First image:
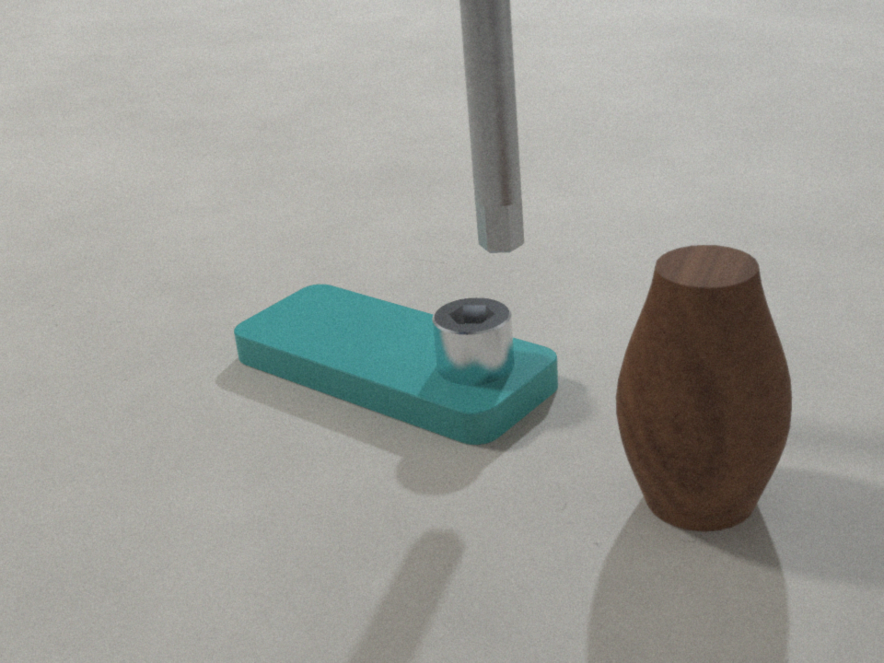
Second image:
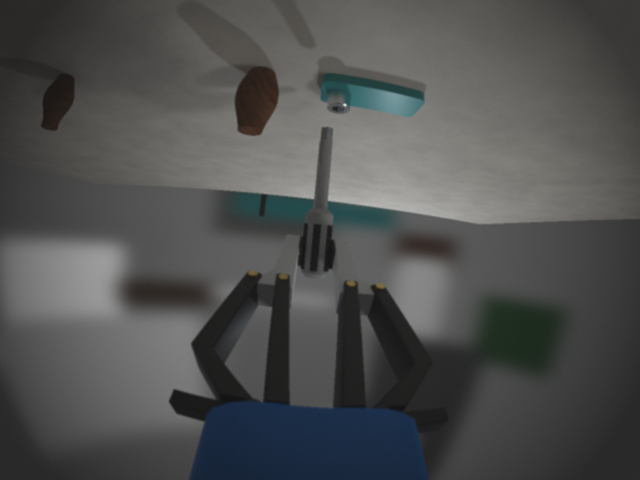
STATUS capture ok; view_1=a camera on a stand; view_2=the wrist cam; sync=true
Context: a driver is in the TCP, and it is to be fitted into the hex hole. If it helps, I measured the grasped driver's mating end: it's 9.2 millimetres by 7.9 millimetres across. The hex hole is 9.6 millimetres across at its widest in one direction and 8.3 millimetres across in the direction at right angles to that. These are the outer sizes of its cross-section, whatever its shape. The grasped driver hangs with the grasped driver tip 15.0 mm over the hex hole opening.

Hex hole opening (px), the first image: (471,314)
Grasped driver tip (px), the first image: (501,246)
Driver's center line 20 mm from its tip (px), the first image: (494,149)
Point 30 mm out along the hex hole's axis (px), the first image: (461,176)
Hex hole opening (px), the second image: (338,109)
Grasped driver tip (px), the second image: (327,128)
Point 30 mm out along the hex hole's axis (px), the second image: (334,147)
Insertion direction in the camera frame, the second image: [0.11, -0.99, -0.02]
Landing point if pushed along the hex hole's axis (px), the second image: (329,110)
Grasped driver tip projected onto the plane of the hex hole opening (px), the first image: (505,313)

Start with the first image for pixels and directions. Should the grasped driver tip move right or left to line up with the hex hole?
Left

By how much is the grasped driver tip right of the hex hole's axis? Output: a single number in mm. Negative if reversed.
7

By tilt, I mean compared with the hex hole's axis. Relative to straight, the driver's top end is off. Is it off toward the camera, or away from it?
away

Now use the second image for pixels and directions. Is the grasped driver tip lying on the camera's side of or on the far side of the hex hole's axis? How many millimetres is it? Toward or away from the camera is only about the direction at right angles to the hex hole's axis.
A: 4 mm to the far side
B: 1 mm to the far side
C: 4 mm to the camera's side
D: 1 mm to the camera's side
A
